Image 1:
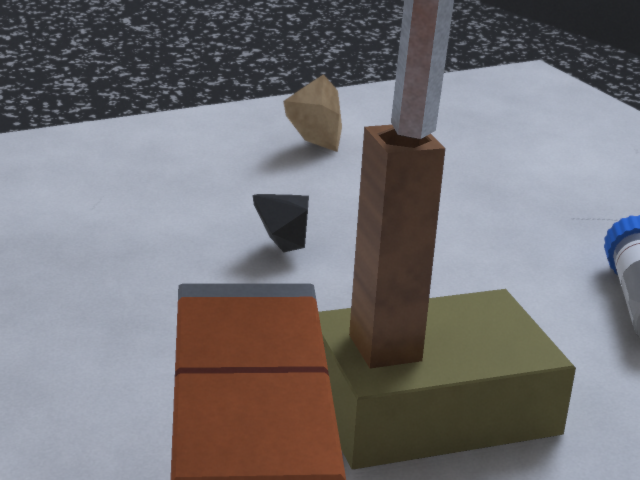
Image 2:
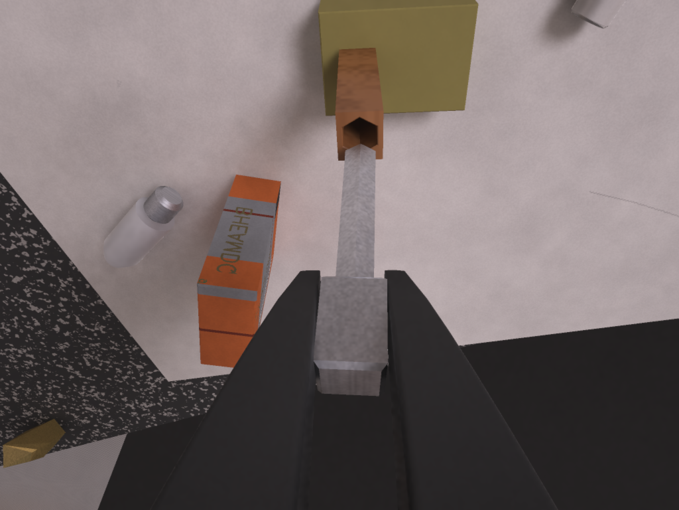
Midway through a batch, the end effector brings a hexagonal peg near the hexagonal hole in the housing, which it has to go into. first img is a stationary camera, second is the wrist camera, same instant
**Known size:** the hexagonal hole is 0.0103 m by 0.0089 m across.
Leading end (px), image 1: (412, 128)
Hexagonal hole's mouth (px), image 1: (404, 137)
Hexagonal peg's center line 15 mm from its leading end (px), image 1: (421, 60)
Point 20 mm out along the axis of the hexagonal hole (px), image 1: (413, 39)
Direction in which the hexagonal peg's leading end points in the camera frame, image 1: [-0.06, 0.78, 0.62]
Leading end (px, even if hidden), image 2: (360, 156)
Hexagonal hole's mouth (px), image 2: (359, 136)
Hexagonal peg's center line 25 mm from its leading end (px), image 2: (357, 228)
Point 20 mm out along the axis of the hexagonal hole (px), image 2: (361, 177)
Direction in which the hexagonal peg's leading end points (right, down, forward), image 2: [0.06, -0.78, 0.63]
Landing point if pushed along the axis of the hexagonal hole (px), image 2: (360, 150)
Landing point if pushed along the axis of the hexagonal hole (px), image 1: (411, 144)
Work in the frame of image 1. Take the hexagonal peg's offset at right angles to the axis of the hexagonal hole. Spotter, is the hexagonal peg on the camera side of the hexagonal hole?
Yes
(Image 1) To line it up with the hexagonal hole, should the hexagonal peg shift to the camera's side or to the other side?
the other side
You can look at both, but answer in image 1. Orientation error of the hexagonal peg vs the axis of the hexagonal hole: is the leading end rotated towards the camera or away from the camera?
Away
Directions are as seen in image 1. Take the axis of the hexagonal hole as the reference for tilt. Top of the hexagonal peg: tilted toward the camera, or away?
Toward
